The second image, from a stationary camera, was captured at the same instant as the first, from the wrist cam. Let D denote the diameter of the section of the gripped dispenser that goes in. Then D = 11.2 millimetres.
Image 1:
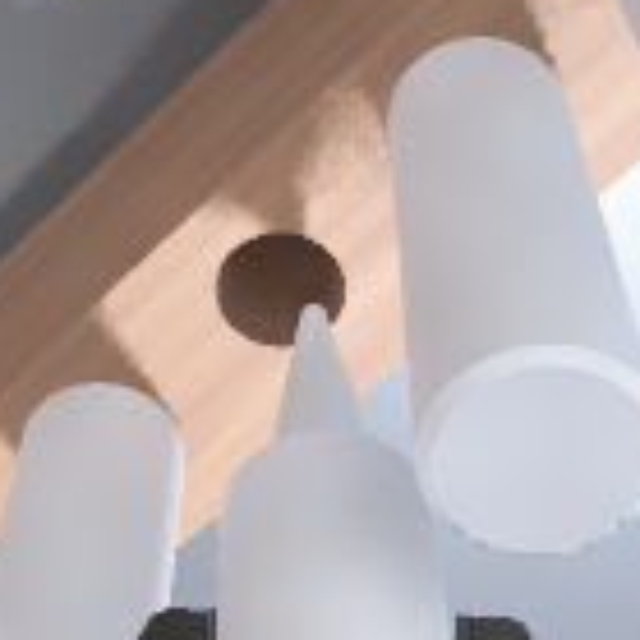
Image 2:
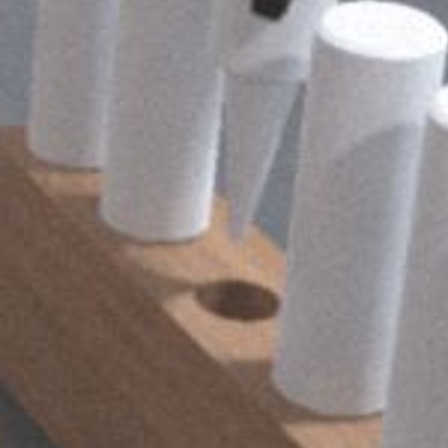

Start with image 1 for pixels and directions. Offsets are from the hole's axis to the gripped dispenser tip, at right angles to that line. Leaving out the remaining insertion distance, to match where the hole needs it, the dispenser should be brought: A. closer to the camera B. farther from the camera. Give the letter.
B

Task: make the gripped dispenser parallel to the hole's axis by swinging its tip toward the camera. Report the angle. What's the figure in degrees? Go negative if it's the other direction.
-2

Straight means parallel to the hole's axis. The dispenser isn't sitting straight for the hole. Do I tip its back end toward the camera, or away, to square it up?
Toward

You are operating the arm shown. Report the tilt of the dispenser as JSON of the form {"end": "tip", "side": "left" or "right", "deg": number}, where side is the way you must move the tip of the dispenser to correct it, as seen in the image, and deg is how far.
{"end": "tip", "side": "right", "deg": 2}

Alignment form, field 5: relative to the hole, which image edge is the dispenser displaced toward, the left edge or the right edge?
Right edge

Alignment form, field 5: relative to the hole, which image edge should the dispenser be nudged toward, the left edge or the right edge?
Left edge
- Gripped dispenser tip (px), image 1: x=313, y=314
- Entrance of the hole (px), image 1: x=280, y=290
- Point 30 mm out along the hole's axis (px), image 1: x=274, y=464
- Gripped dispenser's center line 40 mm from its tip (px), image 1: x=330, y=597
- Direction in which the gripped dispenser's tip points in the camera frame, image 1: [-0.04, -0.56, 0.83]
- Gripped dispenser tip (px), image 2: x=235, y=238
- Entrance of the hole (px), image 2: x=238, y=300
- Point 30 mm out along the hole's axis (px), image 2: x=258, y=122
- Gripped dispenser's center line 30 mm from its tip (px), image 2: x=265, y=58
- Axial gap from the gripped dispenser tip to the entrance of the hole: 8 mm
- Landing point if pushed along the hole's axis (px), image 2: x=229, y=287
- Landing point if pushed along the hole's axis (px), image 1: x=313, y=271

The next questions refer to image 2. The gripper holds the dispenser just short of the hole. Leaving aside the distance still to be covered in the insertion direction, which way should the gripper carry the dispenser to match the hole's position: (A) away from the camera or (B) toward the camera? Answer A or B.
B

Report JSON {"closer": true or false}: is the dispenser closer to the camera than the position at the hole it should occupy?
{"closer": false}
